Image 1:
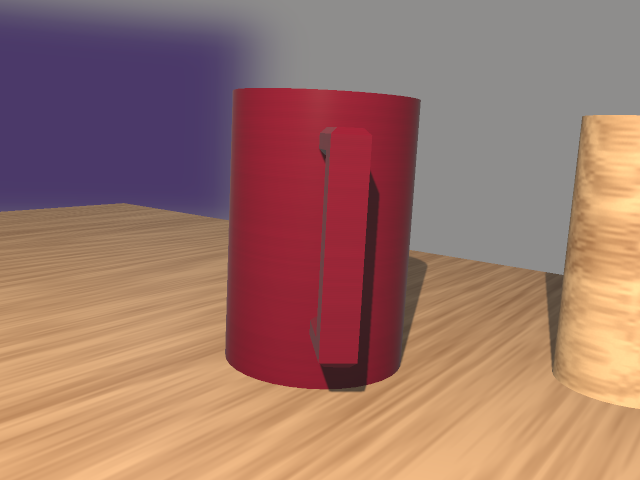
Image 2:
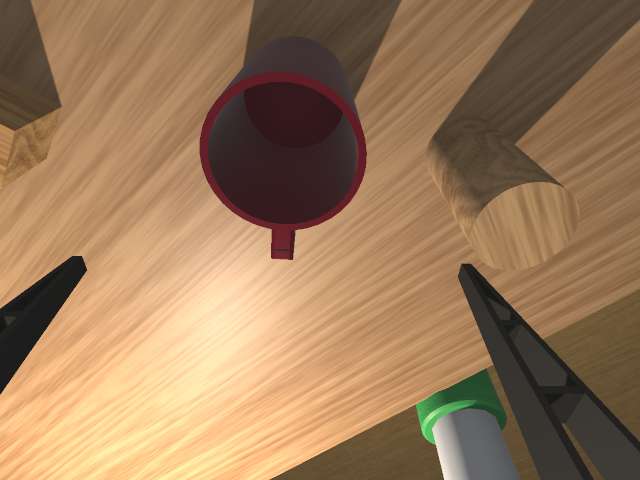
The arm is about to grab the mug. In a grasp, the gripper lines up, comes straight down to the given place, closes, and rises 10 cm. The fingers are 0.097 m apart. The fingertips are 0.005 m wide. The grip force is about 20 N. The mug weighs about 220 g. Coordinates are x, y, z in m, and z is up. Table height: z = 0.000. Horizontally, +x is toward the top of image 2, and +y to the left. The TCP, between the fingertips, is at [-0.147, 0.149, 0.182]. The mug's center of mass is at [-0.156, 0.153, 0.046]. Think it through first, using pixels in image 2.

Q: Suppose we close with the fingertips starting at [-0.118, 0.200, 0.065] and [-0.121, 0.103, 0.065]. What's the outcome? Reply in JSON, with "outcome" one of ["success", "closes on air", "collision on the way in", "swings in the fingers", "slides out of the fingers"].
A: Open fingertips: [183, 64] and [393, 70]
Their height above the table: 0.065 m
Way in: clear.
The fingers overlap it by 0.038 m from their tips.
They meet a corner or a slope.
That's too steep for friction to hold.
Answer: {"outcome": "slides out of the fingers"}
